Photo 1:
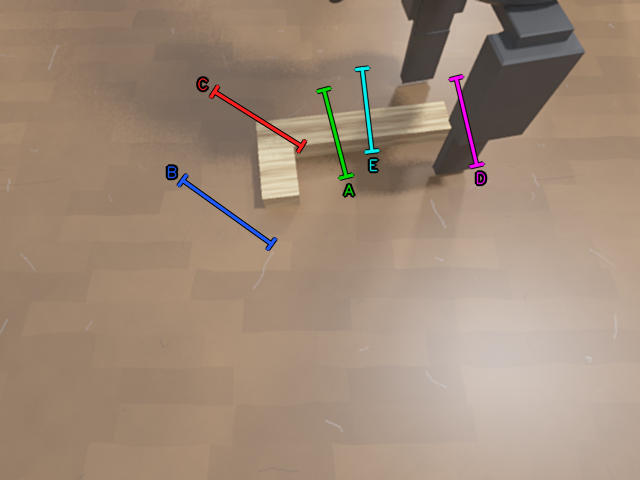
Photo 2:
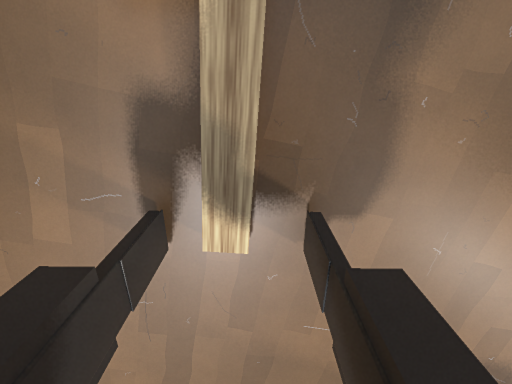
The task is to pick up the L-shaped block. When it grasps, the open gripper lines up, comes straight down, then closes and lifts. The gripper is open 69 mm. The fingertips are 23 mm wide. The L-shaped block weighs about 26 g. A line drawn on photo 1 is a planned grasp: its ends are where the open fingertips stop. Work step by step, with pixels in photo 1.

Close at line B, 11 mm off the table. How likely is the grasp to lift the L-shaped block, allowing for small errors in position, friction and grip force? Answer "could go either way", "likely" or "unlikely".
Open fingertips: (182, 180) and (271, 244)
Way in: clear.
Between the pads: nothing. They close 7 mm to the side of it.
Answer: unlikely
